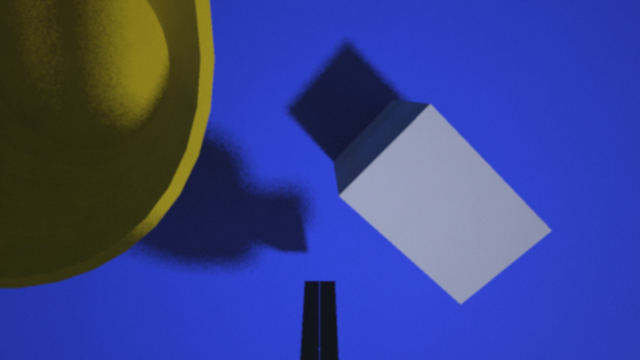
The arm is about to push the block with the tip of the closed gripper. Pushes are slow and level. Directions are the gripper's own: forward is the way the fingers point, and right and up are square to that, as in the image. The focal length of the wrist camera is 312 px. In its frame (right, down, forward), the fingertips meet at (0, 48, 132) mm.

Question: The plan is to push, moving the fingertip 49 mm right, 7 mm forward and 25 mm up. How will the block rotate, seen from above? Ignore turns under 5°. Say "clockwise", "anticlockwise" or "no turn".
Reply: anticlockwise

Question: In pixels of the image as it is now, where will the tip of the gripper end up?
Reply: (441, 238)

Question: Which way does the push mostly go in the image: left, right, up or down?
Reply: right
